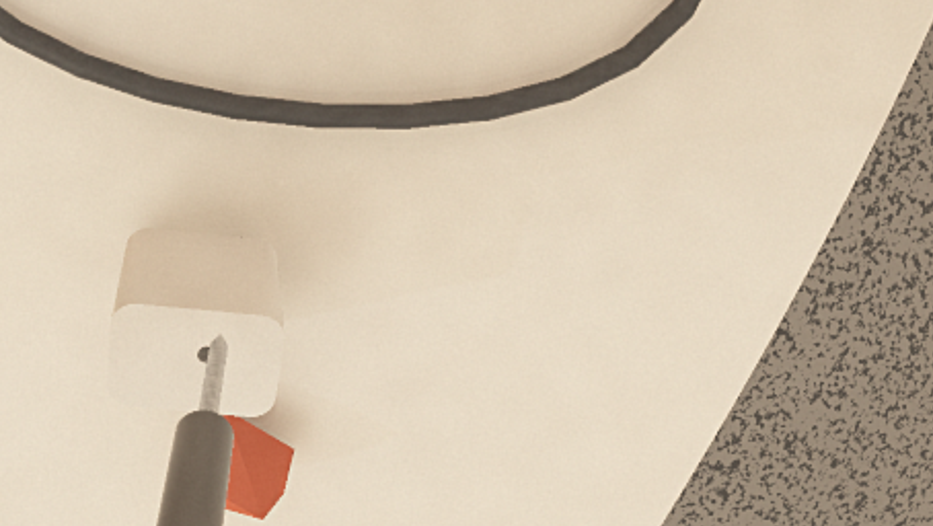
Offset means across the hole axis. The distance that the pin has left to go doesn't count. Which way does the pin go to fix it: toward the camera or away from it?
Away from the camera, 7.7 mm.
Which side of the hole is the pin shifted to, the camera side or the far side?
The camera side, 7.7 mm.
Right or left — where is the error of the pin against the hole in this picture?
Right
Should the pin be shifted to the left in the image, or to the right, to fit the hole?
It should be shifted to the left.
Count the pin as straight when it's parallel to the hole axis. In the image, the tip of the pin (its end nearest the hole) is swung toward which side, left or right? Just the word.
right
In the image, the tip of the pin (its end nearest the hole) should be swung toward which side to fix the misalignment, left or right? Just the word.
left
